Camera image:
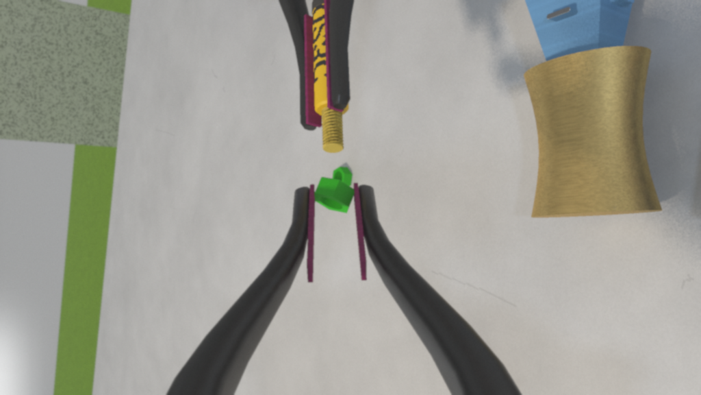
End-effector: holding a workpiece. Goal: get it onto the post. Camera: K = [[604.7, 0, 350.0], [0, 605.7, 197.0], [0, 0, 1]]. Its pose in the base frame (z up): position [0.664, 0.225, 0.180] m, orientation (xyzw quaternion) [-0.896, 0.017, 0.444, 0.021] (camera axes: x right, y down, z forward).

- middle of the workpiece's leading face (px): [337, 186]
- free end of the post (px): [333, 148]
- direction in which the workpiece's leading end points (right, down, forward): [0.35, -0.87, 0.34]
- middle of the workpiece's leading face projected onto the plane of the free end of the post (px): [336, 145]
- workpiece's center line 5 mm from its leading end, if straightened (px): [338, 204]

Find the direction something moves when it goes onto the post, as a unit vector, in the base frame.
[-0.26, 0.95, -0.16]

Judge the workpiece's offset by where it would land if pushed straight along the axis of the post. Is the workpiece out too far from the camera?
No

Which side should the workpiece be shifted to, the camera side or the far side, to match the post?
The far side, 2.4 mm.

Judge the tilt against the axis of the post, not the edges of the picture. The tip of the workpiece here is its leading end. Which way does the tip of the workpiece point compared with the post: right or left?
Right

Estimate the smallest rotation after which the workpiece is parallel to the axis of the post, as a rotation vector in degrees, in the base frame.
[18, 7, 13]

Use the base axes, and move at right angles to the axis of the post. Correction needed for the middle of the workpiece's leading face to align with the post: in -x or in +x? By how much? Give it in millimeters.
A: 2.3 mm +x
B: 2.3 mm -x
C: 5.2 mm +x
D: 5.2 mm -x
B
